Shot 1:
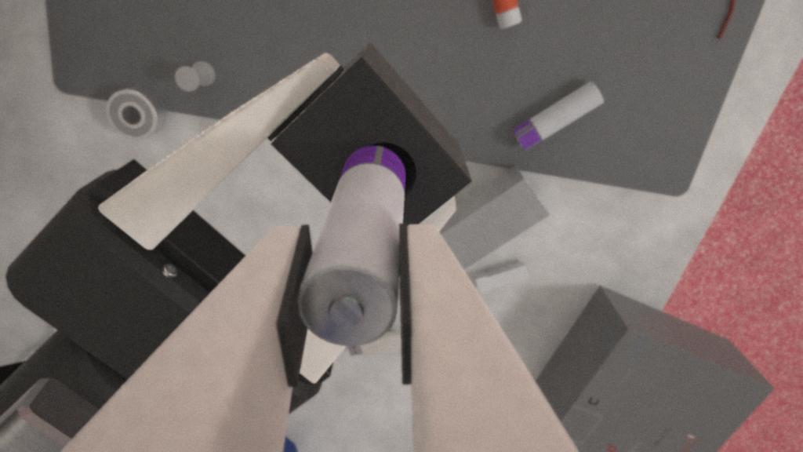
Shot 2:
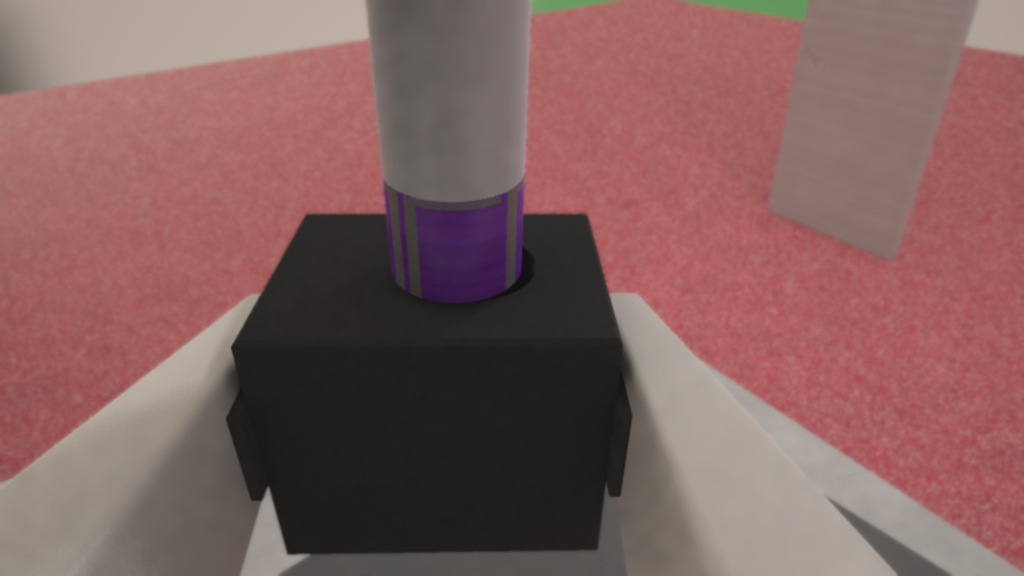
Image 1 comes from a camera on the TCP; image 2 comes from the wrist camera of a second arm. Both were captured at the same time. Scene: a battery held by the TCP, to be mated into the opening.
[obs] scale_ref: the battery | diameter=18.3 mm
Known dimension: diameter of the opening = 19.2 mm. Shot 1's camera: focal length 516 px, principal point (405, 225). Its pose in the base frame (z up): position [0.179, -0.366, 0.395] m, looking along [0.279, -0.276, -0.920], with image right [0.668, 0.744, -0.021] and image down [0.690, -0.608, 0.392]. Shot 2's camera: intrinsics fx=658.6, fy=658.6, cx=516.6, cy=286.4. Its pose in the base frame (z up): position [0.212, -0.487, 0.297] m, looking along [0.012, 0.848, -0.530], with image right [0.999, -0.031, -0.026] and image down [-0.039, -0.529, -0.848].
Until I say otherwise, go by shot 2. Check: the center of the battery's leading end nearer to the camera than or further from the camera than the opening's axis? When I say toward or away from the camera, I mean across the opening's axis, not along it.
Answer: Nearer
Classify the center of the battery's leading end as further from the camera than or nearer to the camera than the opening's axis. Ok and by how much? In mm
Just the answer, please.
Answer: Nearer, 2.0 mm
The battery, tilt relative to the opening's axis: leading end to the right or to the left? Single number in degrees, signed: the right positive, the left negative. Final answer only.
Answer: -1
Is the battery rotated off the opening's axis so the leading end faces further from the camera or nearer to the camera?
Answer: Further
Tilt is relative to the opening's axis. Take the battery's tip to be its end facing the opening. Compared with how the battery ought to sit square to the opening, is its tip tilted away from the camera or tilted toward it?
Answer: Away from the camera
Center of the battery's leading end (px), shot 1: (374, 175)
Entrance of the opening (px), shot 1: (383, 174)
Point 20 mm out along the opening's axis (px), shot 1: (381, 199)
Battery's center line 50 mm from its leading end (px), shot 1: (355, 264)
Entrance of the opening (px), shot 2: (470, 265)
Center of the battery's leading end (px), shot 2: (456, 267)
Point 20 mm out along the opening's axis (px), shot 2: (466, 131)
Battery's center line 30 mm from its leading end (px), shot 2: (450, 50)
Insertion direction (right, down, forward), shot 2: [-0.01, 0.85, 0.53]
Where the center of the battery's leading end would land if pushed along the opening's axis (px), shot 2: (457, 272)
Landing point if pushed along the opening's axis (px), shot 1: (374, 174)
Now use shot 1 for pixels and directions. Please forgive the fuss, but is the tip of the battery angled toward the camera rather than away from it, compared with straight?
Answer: Yes
